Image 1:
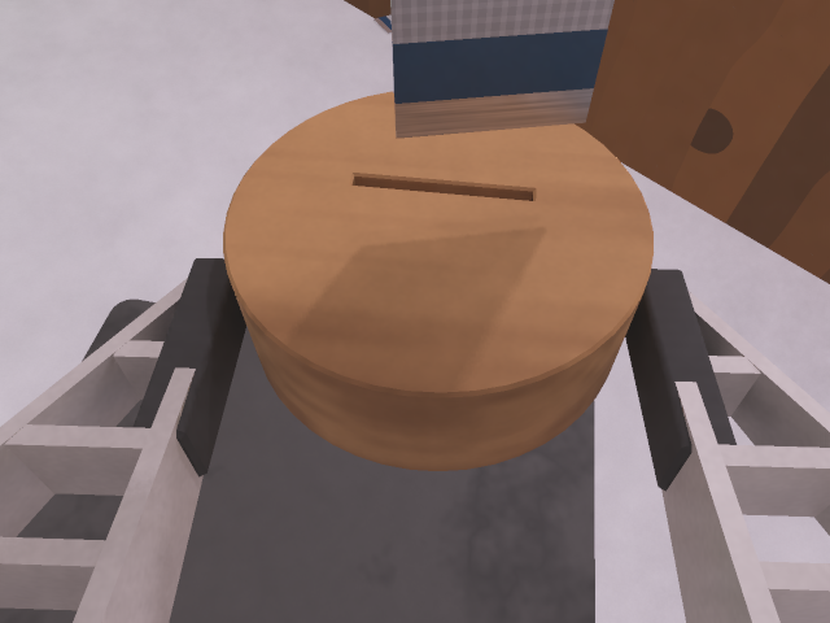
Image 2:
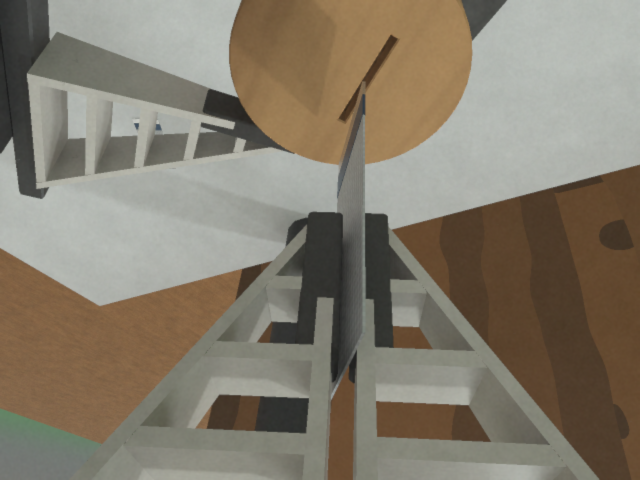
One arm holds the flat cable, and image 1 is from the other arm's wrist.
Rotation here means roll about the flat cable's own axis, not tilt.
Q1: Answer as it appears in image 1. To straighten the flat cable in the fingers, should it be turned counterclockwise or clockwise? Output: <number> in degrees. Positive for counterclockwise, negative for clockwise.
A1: 12

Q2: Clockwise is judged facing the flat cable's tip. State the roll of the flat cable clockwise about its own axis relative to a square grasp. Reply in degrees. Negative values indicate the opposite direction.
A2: -12

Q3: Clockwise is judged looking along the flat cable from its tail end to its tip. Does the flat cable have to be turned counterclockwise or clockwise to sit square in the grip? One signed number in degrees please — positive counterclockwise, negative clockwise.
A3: 12

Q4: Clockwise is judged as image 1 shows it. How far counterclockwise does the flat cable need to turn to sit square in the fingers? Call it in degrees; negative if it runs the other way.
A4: 12
